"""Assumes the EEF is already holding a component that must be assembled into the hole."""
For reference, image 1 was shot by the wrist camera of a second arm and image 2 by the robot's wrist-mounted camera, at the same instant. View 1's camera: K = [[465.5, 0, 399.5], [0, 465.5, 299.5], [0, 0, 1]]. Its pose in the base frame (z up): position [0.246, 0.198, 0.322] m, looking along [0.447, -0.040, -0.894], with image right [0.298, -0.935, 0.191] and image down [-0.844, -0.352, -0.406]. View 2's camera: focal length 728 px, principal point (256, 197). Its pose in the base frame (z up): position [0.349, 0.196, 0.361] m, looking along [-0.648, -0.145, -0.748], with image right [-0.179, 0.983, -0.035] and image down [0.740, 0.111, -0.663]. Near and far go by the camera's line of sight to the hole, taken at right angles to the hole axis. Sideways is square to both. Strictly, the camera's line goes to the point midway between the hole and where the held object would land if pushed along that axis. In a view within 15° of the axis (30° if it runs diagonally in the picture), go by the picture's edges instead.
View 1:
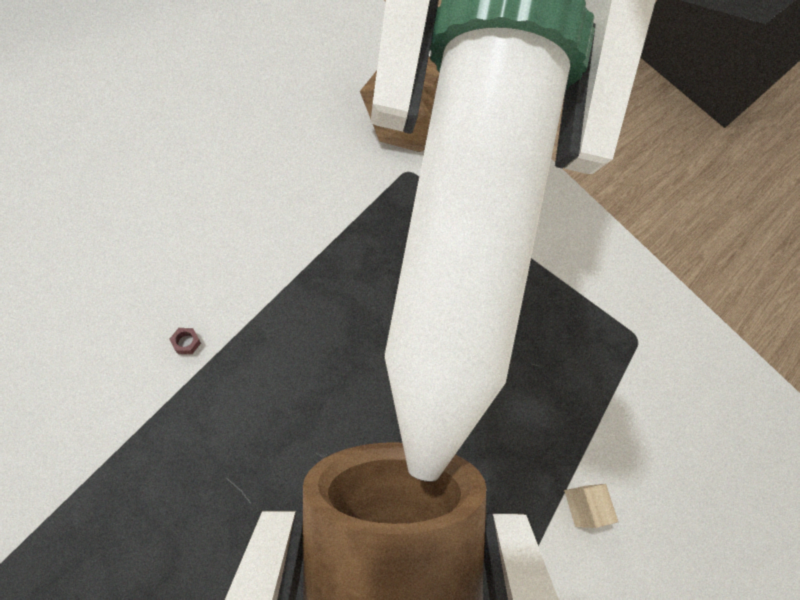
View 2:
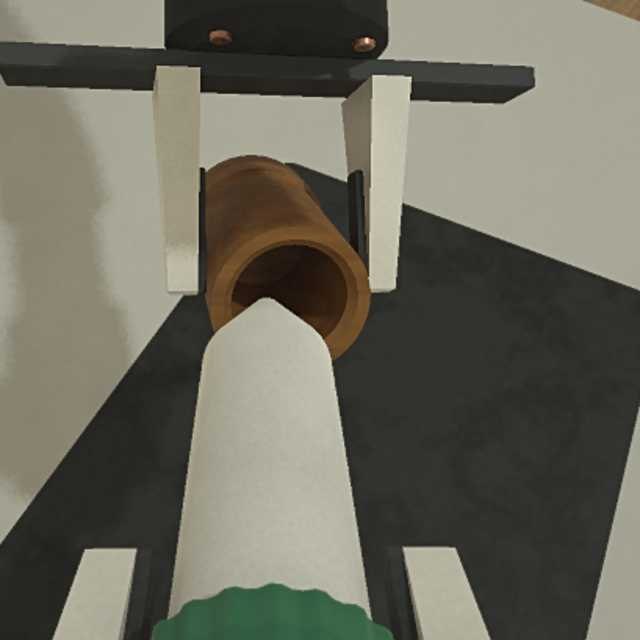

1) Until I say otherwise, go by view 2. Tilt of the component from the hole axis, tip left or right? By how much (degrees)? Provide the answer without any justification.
right, 11°
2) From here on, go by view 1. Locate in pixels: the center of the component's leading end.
(423, 473)
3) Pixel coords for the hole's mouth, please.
(394, 479)
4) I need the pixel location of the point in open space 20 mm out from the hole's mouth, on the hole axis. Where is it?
(396, 386)
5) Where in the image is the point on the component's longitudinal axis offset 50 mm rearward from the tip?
(469, 240)
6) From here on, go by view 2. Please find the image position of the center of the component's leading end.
(266, 310)
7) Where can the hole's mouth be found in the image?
(291, 304)
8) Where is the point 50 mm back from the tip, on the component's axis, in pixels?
(267, 463)
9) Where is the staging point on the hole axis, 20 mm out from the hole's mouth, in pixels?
(313, 346)
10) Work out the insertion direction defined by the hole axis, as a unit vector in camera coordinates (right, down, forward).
[-0.17, -0.29, 0.94]
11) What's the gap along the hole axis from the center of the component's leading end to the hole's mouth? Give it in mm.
1 mm
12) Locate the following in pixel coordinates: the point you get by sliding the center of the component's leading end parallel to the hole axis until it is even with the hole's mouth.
(265, 308)
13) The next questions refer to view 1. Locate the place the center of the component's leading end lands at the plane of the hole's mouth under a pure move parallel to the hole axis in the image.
(423, 477)
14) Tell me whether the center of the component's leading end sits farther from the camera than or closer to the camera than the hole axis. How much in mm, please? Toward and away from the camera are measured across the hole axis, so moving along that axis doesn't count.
farther, 1 mm
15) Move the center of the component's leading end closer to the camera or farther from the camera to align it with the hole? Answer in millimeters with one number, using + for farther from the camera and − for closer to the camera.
-1
